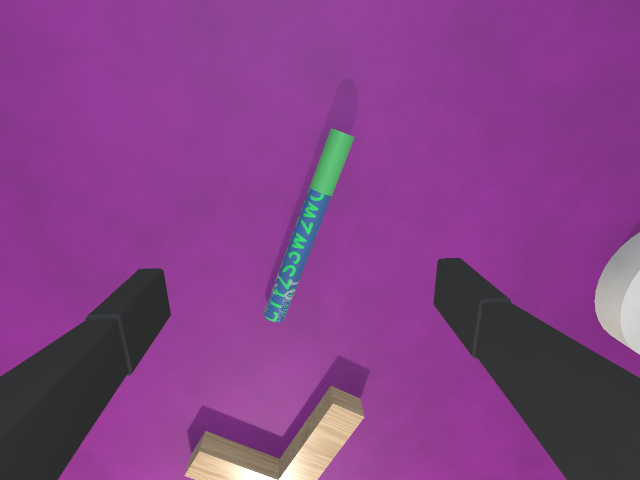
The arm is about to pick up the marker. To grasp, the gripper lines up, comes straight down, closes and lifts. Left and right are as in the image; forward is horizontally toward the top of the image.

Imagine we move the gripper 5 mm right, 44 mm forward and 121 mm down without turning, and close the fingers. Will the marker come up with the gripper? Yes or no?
Yes

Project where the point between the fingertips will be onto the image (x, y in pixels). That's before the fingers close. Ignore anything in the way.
(307, 143)
